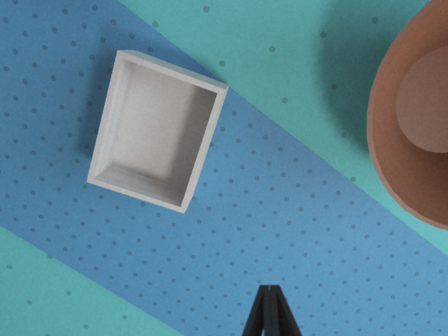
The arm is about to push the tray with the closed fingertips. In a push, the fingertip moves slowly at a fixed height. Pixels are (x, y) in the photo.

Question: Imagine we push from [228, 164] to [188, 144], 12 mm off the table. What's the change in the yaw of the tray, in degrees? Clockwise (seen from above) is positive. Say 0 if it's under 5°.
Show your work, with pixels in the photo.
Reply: In the photo, it goes mostly left.
The center of mass is at [161, 130].
The push's line passes through the center of mass.
Pushing left, through the center of mass, slides it with almost no turn.
Answer: 0
